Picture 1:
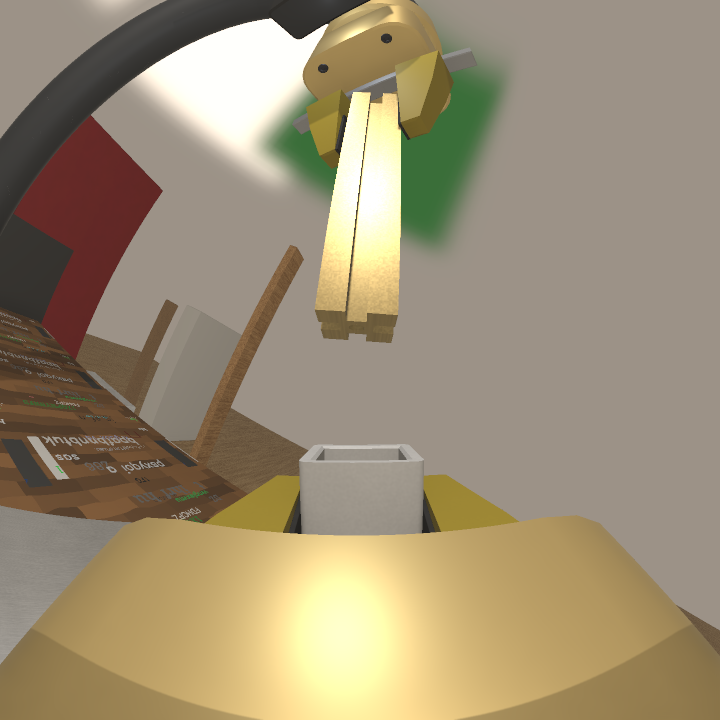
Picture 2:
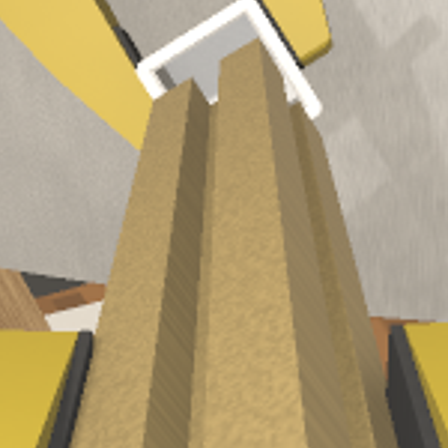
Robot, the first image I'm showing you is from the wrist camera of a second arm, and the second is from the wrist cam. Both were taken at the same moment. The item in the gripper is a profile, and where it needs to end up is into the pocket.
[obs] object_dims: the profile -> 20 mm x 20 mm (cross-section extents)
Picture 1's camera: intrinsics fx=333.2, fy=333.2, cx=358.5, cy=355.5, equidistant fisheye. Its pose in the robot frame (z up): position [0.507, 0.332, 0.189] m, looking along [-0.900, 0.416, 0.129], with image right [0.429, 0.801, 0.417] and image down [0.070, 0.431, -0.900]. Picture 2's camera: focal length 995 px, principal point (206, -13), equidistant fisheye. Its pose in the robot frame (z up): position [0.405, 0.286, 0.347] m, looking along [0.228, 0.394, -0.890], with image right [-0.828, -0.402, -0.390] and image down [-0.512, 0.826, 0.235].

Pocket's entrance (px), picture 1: (361, 452)
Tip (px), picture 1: (356, 327)
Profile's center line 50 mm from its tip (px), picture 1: (368, 192)
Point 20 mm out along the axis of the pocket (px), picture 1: (361, 373)
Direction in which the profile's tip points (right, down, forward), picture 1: [-0.08, 0.95, -0.29]
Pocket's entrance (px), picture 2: (228, 89)
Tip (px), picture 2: (238, 118)
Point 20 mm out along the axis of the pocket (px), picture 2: (225, 100)
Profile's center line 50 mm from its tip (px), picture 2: (241, 252)
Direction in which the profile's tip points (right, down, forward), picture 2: [0.02, -0.18, 0.98]
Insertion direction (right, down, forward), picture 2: [0.05, 0.01, 1.00]
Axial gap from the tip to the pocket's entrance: 32.3 mm
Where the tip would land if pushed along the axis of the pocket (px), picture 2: (240, 98)
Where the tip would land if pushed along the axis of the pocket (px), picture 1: (357, 450)

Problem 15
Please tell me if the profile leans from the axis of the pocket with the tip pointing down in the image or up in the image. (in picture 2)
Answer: Up

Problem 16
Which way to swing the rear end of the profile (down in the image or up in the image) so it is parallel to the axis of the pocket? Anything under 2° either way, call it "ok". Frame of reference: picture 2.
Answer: Up

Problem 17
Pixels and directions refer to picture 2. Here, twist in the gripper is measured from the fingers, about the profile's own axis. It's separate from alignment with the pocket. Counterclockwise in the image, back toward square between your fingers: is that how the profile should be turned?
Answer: No

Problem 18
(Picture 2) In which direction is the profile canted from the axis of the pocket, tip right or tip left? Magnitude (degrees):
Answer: Left, 1°

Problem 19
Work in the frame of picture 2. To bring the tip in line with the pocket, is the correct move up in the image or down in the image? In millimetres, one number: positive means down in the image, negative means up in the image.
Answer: -1.8

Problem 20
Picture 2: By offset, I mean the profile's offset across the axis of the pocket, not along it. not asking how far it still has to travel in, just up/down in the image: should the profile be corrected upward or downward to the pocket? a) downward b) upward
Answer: b

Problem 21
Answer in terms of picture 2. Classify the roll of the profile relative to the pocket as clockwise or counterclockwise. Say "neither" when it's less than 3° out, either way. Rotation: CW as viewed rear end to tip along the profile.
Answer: neither

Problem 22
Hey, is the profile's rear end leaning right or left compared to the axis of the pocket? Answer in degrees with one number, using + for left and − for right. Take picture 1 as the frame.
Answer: -5

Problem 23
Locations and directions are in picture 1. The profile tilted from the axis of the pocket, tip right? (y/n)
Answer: No
